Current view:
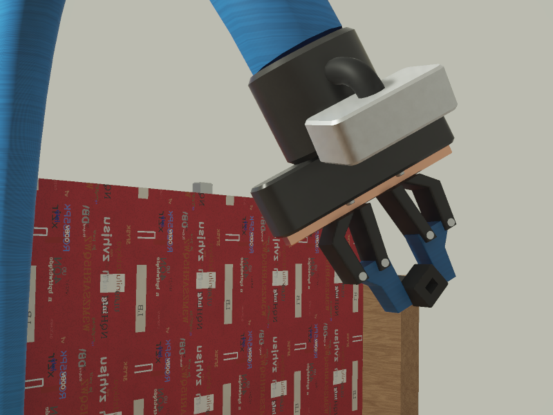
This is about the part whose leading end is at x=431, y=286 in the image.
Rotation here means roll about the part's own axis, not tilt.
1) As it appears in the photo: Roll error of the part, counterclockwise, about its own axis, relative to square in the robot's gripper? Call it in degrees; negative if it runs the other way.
18
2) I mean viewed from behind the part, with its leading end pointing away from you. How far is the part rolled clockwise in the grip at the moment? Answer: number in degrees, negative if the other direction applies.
18
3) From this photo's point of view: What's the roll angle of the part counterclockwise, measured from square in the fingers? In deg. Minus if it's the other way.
18
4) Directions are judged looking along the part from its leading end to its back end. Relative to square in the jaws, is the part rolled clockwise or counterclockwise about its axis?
counterclockwise
